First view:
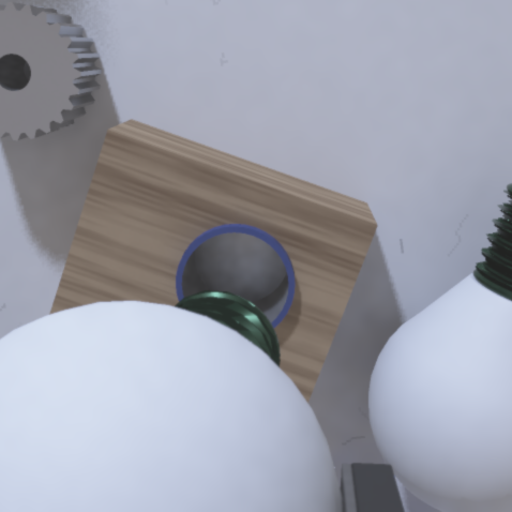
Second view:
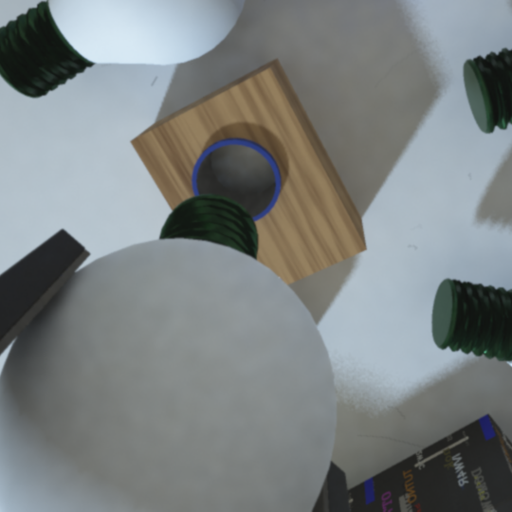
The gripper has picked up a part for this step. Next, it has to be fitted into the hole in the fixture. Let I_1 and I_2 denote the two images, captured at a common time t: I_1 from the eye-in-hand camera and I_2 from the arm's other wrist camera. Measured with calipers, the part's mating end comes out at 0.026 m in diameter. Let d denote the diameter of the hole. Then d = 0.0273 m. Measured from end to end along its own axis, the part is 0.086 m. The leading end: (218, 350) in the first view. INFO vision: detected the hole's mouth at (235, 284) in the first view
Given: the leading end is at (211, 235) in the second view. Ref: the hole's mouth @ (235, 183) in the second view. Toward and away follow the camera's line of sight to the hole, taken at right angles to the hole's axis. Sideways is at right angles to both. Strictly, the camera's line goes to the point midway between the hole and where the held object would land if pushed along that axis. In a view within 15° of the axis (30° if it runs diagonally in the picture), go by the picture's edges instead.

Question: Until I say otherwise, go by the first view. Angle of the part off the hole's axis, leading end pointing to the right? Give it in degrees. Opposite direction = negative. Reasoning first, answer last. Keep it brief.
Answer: Leading end at (218, 350)
50 mm back along its center line: (141, 488)
If it were straight, that would be at (183, 493)
The difference has a component of 41.8 px to the left
At about 7.38 px/mm, that's 41.8 / 7.38 = 5.7 mm
Its rear end leans asin(5.7 / 50) = 7° that way, so its leading end points to the right
Final answer: 7

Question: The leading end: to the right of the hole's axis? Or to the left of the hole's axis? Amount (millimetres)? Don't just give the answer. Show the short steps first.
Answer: Leading end at (218, 350), hole at (235, 284)
Gap along the axis ≈ 43.1 mm
Pushed straight in, it lands at (235, 284)
Its miss has a component of 0.0 px to the left
Scale that way ≈ 3.93 px/mm
Offset = 0.0 / 3.93 = 0.0 mm
Final answer: 0.0 mm

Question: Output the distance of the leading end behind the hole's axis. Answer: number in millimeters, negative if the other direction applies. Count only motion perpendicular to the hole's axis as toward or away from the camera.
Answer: 0.0
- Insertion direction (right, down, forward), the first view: [0.03, -0.18, 0.98]
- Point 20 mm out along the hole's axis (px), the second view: (226, 204)
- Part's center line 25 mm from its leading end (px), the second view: (198, 289)
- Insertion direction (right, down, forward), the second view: [0.07, -0.27, 0.96]
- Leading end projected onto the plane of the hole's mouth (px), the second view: (235, 183)
